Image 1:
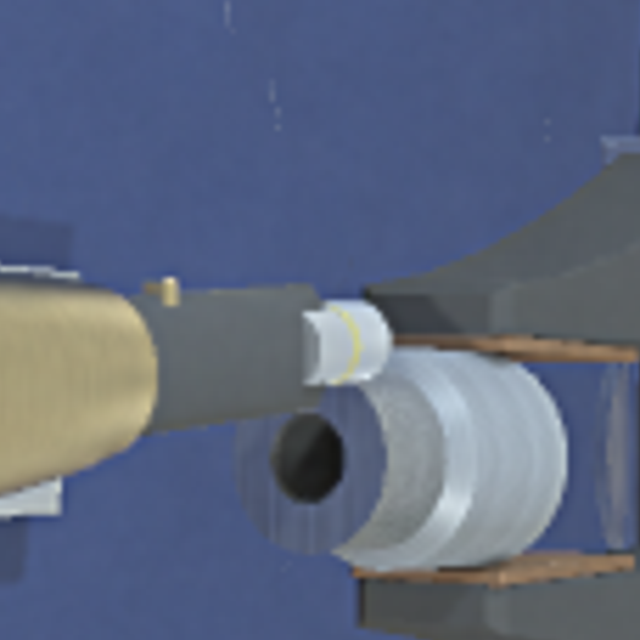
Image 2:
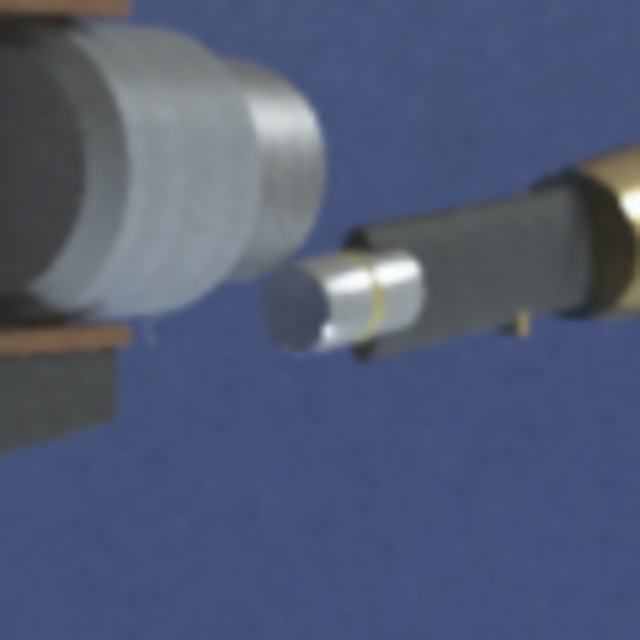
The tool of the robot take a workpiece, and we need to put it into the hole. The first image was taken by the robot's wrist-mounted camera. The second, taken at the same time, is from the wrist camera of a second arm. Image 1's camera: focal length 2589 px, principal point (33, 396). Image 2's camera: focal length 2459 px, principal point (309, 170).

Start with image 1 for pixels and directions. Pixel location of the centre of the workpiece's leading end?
(356, 341)
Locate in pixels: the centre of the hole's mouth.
(307, 458)
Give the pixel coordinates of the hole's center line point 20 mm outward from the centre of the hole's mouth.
(132, 458)
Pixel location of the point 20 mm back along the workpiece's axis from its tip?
(205, 358)
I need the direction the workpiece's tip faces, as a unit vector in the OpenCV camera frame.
[0.59, -0.07, 0.80]
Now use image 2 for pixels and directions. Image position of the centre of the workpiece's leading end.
(294, 309)
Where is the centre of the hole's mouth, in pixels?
(228, 170)
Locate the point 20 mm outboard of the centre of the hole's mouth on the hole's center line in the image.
(387, 170)
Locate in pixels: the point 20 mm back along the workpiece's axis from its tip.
(470, 269)
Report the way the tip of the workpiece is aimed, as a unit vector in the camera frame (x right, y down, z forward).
[-0.58, 0.09, -0.81]
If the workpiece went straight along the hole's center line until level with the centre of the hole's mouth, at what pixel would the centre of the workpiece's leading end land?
(290, 309)
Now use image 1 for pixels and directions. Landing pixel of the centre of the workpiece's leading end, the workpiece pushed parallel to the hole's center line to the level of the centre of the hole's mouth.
(360, 341)
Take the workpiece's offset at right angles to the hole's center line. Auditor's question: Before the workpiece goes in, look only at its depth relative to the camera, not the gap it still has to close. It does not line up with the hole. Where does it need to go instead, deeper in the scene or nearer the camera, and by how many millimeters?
Deeper in the scene, 4.3 mm
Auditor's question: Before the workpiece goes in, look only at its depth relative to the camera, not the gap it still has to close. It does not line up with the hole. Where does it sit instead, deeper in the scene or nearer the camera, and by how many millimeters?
Nearer the camera, 4.3 mm
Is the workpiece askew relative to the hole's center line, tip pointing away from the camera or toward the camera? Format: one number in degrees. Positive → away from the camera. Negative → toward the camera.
5.2
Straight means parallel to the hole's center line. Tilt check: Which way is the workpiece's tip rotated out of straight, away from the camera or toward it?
The tip is rotated 5.2° away from the camera.
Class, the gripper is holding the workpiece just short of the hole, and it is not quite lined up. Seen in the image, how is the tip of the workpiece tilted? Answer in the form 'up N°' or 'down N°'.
up 5.0°
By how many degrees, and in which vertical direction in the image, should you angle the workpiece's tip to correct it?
5.0° down
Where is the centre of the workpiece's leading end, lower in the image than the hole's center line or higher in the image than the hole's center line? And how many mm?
Higher, 8.4 mm
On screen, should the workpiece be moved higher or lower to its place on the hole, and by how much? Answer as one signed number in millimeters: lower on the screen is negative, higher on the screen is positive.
-8.4 mm
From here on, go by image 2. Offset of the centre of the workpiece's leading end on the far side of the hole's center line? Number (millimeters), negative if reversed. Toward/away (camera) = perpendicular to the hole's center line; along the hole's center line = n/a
-3.9
